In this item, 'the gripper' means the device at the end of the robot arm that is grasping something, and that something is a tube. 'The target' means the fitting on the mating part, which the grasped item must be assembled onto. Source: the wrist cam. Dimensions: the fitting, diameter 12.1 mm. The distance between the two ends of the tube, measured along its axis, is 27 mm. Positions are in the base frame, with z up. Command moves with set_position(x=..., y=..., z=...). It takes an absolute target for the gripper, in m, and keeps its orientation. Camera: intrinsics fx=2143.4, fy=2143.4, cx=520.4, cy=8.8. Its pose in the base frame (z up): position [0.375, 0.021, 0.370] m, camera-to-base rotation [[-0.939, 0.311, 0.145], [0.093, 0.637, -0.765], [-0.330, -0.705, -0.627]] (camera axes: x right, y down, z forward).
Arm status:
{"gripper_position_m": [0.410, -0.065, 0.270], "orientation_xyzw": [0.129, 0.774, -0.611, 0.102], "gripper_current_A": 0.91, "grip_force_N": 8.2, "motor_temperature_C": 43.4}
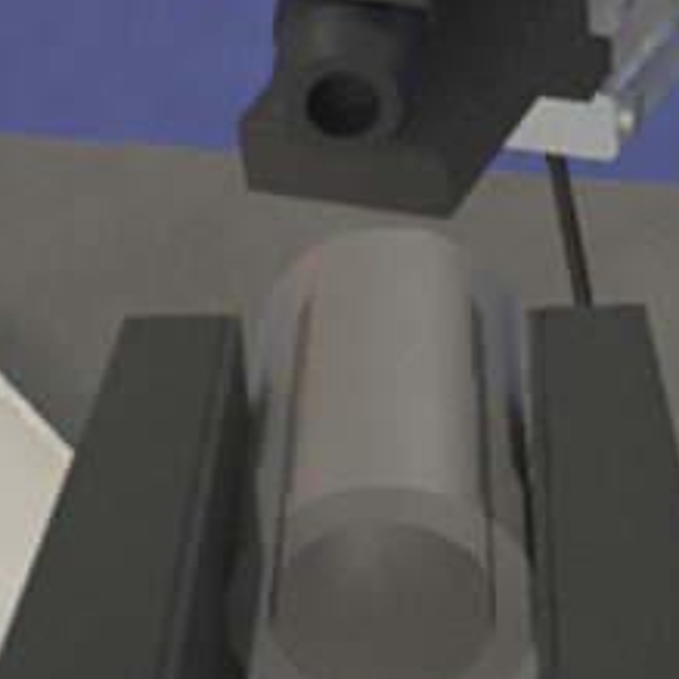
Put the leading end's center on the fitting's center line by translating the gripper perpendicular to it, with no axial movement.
set_position(x=0.415, y=-0.065, z=0.272)
